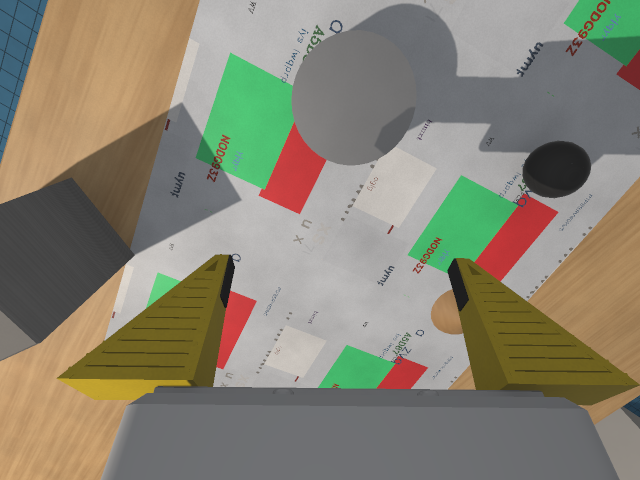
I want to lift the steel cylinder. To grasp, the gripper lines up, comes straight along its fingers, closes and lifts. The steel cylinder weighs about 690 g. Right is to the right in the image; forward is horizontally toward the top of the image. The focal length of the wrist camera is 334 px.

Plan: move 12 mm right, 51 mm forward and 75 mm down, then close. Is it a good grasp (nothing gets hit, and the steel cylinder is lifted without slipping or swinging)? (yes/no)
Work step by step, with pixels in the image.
Open fingertips: (280, 101) and (438, 105)
Their height above the table: 24 mm
Way in: clear.
The fingers overlap it by 7 mm from their tips.
Width at the pads: 61 mm
Once gripped, the pads press on it head-on.
Weight: about 690 g
Center of mass: (351, 101)
The pads can hold that.
Answer: yes
